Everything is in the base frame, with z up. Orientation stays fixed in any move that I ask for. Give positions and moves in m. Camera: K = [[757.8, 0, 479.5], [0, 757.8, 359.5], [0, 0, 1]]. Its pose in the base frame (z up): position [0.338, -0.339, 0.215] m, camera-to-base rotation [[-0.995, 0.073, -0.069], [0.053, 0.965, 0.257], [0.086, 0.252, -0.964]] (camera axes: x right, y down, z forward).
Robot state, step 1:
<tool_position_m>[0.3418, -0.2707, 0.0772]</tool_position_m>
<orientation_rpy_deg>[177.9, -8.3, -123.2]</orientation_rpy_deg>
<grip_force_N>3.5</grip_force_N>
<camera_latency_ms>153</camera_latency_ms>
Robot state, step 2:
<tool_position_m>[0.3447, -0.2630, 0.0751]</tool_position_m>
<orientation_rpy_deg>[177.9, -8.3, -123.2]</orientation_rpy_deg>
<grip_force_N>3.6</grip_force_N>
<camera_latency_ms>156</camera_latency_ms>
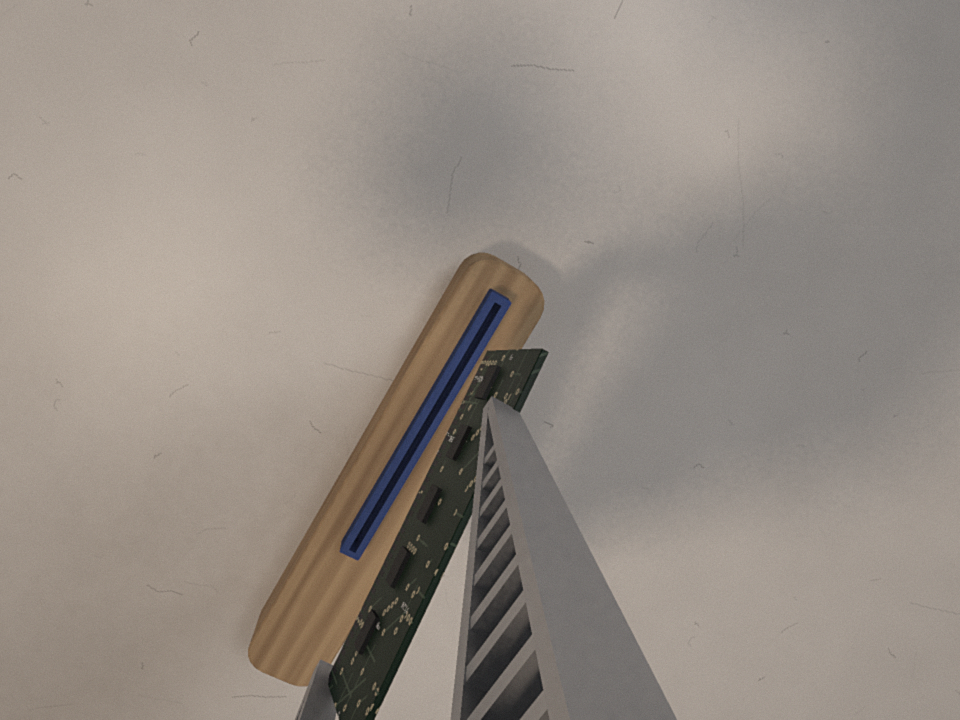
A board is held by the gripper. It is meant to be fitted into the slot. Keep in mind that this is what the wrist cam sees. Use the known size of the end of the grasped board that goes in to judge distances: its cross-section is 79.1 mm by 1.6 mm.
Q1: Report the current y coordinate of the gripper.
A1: -0.2630 m

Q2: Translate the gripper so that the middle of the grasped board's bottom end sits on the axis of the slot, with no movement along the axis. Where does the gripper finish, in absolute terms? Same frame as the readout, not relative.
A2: [0.3416, -0.2679, 0.0751]

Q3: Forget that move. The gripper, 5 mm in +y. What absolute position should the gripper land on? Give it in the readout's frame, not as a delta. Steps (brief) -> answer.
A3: Now at [0.3447, -0.2630, 0.0751]
Move by [0.0000, 0.0050, 0.0000]
x: 0.3447 + 0.0000 = 0.3447
y: -0.2630 + 0.0050 = -0.2580
z: 0.0751 + 0.0000 = 0.0751
Answer: [0.3447, -0.2580, 0.0751]

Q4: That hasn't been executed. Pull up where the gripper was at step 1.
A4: [0.3418, -0.2707, 0.0772]
